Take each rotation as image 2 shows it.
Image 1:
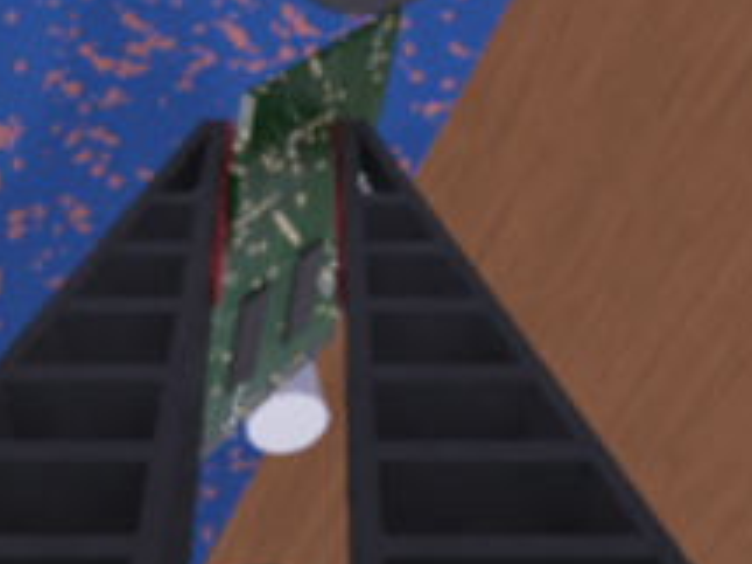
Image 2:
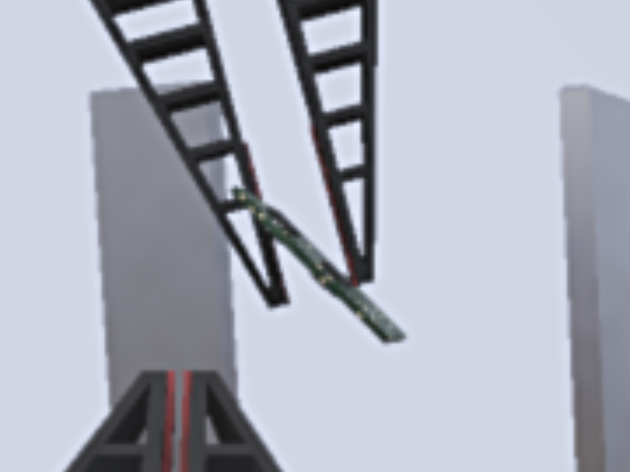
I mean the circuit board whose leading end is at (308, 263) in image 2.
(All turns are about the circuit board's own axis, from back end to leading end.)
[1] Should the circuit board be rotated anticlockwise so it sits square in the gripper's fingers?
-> no
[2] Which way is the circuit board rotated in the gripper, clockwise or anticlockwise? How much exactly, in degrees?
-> anticlockwise, 30°
